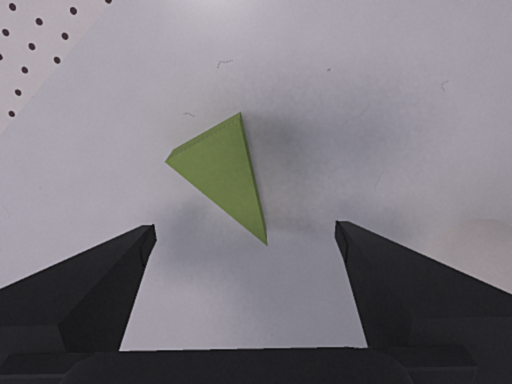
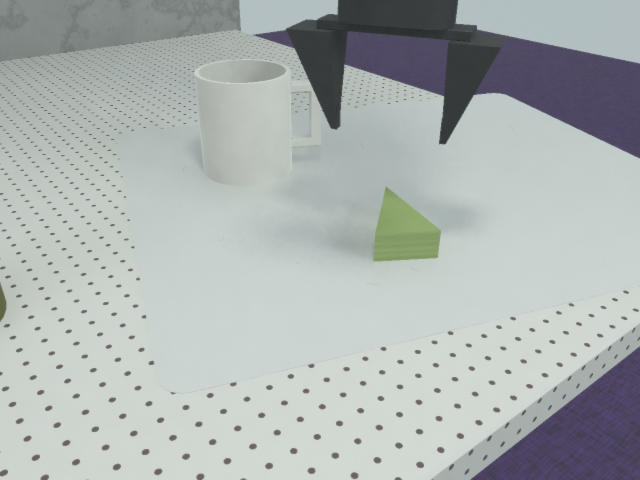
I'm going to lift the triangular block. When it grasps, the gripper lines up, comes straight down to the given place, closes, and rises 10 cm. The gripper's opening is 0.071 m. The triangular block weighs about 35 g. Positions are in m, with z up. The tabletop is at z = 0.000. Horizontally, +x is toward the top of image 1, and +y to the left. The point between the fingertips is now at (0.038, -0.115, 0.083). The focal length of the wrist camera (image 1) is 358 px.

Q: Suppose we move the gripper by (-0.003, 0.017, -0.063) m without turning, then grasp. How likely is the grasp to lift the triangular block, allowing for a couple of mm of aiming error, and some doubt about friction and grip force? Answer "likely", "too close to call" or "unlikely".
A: too close to call
